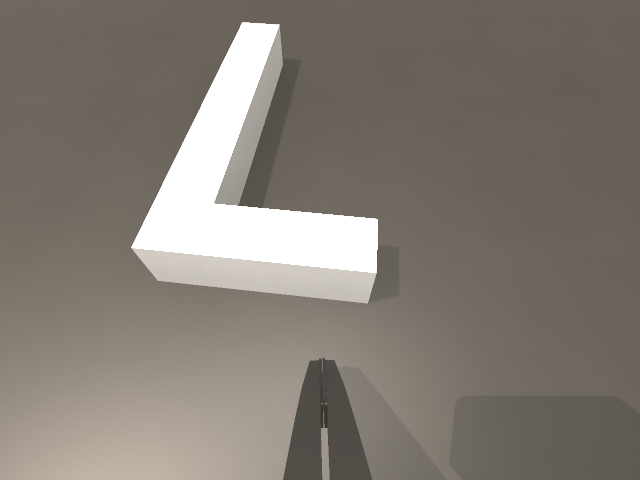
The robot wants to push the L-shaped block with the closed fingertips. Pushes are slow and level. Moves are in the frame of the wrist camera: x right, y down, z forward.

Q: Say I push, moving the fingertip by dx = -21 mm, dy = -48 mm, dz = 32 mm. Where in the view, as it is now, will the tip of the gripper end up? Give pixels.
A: (268, 220)

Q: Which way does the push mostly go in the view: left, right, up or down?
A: up

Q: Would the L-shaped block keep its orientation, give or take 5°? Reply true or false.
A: true
